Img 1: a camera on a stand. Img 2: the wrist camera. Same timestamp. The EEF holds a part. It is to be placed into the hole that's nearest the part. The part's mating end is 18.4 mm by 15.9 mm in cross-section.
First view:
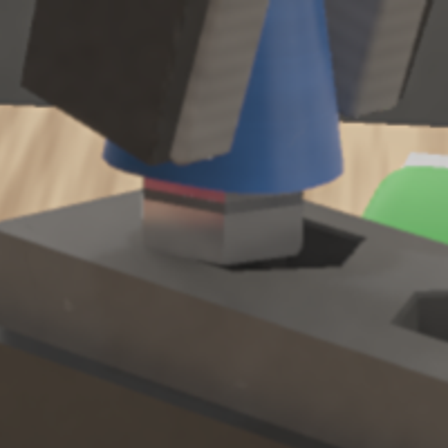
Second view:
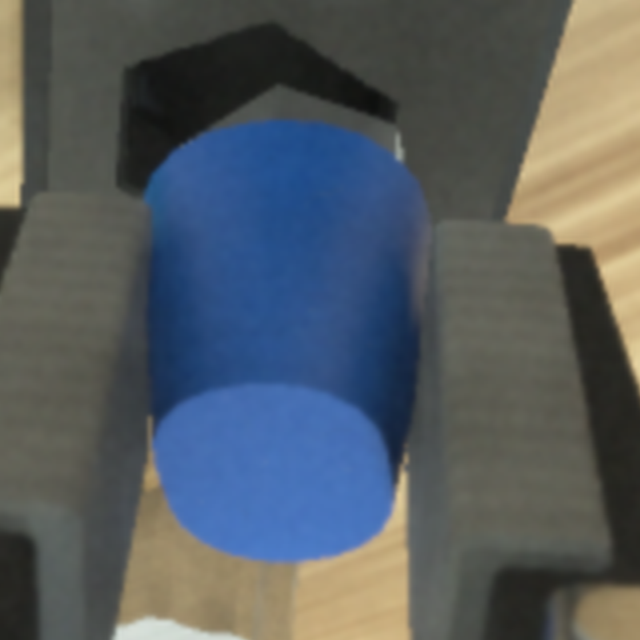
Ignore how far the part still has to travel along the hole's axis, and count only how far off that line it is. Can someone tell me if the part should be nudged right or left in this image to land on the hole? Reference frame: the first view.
It should be nudged right.
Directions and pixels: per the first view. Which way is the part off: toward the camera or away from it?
Toward the camera, 1.0 mm.
